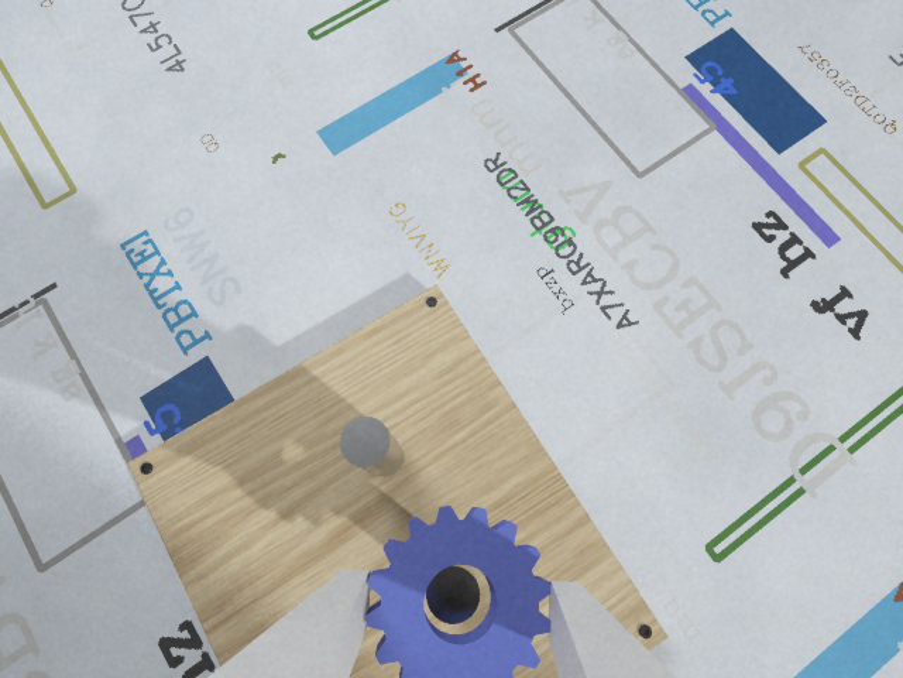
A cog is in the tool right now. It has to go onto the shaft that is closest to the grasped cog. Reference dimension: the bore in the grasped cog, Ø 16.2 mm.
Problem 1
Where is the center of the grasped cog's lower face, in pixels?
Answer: (456, 596)
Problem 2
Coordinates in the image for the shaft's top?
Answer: (453, 594)
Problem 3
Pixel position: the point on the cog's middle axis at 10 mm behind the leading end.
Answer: (460, 603)
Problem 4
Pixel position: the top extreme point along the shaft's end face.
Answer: (453, 565)
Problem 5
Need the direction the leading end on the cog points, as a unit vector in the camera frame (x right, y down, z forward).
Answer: [-0.08, 0.27, 0.96]
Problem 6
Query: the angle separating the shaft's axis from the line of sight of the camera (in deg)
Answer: 7
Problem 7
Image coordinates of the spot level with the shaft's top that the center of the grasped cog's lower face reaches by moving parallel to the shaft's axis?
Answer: (456, 592)
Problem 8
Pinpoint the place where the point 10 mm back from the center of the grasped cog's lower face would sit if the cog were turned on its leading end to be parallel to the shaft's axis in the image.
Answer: (456, 603)
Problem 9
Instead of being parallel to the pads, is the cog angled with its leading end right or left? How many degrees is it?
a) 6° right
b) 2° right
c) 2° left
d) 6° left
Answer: d
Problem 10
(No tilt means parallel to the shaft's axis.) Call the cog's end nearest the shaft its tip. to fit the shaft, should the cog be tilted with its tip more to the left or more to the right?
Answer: right
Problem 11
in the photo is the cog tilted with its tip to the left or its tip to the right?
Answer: left
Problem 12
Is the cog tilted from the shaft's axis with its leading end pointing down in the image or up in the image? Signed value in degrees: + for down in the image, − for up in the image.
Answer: 0
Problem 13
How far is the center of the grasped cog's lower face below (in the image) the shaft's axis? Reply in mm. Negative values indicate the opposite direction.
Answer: -0.4
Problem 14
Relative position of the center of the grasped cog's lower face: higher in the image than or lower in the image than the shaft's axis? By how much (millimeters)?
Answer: 0.4 mm higher
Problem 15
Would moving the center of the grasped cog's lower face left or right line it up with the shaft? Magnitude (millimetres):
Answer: 0.8 mm left
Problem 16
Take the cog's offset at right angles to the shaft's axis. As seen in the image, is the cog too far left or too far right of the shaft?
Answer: Too far right
